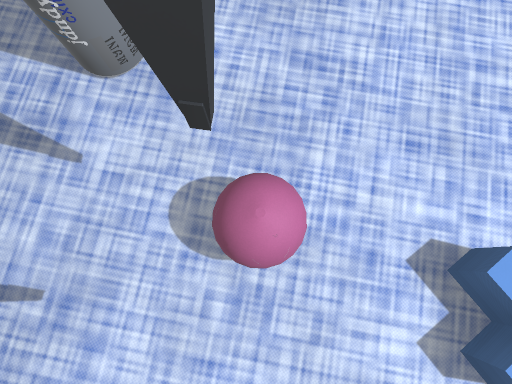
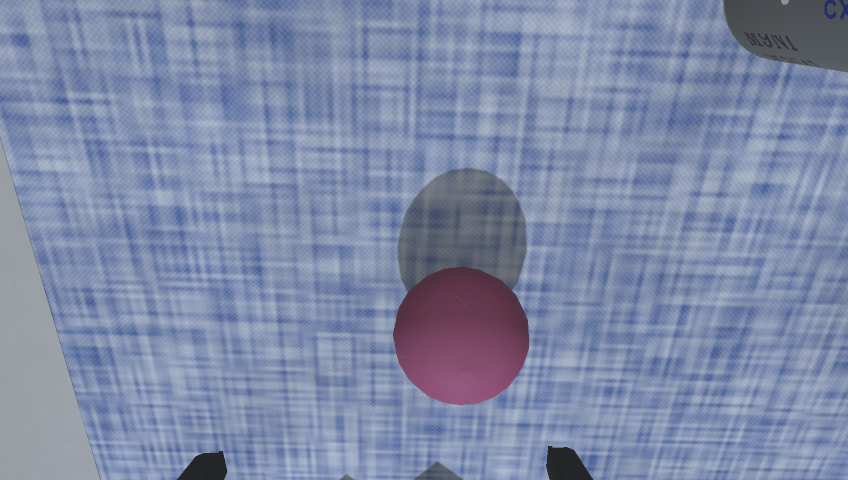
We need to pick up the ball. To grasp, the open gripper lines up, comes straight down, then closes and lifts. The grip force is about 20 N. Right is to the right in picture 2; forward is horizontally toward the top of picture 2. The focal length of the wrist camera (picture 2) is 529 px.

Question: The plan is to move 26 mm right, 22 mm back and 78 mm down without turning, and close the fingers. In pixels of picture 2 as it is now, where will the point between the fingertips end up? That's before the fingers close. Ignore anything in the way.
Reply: (465, 344)

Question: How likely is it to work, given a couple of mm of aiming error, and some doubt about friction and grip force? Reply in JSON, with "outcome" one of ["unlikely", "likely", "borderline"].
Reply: {"outcome": "likely"}
